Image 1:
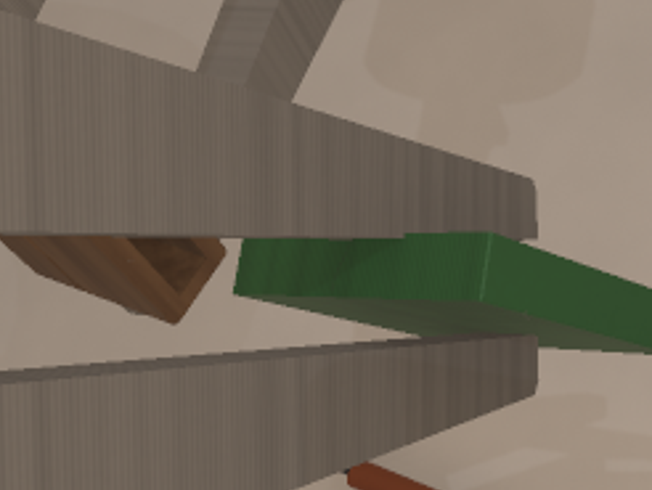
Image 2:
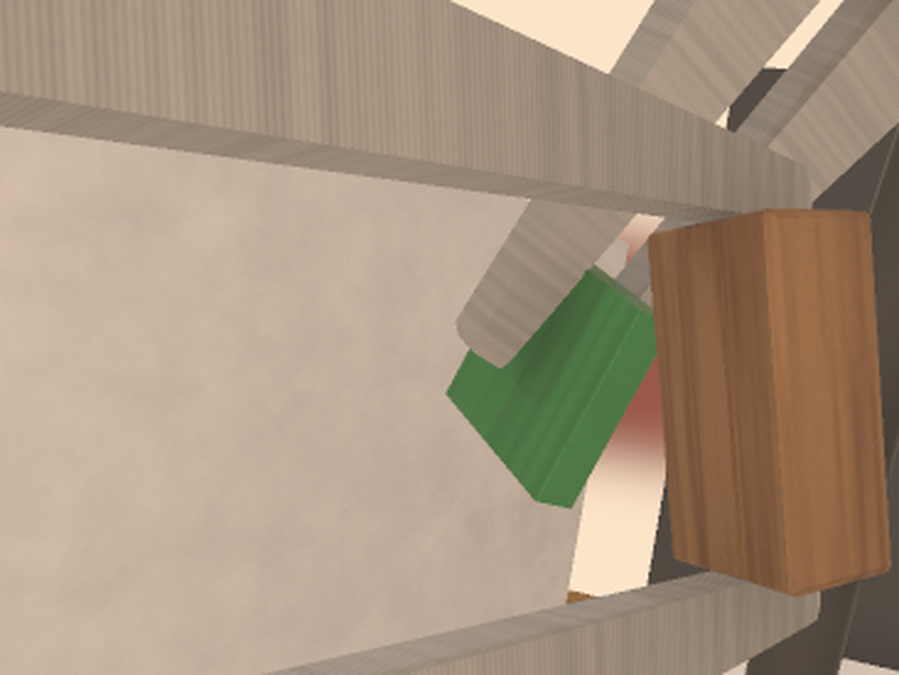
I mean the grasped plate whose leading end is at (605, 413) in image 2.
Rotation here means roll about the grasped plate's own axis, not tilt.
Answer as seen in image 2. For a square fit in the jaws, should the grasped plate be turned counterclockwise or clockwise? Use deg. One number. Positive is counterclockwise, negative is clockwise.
-13

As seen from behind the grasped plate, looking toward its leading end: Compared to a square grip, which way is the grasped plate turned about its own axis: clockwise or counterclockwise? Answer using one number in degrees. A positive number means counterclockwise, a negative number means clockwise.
-13

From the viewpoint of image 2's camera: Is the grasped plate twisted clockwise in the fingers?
no

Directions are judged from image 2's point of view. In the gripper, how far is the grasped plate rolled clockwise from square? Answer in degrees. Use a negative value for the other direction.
-13
